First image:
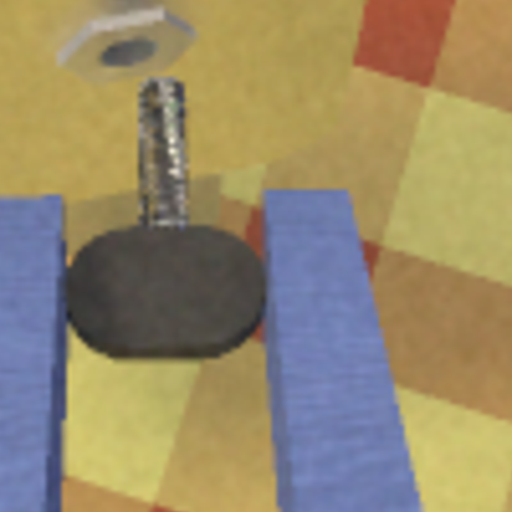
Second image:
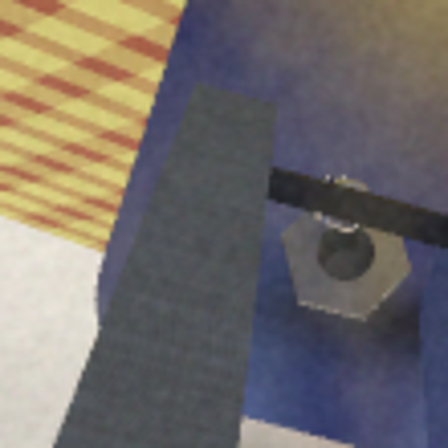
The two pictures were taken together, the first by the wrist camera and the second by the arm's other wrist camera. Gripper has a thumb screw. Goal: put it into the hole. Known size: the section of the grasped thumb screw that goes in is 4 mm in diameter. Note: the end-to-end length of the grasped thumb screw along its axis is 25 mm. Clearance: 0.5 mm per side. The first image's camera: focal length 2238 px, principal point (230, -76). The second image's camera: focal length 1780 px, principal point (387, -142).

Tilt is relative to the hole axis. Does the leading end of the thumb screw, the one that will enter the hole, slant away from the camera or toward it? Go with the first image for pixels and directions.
away
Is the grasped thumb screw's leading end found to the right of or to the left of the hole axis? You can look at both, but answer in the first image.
right
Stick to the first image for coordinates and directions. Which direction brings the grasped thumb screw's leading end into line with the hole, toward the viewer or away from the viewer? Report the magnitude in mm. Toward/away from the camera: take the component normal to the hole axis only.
toward, 3.7 mm
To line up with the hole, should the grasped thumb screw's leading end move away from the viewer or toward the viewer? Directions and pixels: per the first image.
toward
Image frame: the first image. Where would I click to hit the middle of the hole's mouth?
(128, 53)
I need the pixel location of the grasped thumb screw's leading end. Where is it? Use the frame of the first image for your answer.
(161, 89)
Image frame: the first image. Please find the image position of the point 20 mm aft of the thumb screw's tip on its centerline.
(165, 299)
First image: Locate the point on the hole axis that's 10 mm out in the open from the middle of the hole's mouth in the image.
(154, 166)
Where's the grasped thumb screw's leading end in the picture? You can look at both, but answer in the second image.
(329, 199)
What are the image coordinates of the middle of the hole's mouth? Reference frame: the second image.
(345, 251)
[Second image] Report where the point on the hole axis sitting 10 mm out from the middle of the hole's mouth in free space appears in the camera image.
(342, 223)
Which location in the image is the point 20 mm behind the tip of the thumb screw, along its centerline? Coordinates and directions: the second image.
(355, 206)
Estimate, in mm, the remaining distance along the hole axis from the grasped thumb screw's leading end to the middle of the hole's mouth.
2.1 mm
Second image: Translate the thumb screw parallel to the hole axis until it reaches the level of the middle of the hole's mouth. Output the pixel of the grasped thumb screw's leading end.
(330, 206)
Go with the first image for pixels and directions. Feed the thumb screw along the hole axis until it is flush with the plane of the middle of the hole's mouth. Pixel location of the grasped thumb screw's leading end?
(155, 66)
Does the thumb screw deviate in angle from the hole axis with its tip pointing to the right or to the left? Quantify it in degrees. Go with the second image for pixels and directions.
left, 7 deg
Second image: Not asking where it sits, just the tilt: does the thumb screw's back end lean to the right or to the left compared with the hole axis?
right
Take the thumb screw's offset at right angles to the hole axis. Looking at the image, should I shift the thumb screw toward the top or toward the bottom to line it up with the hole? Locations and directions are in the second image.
Shift it toward the bottom of the image.
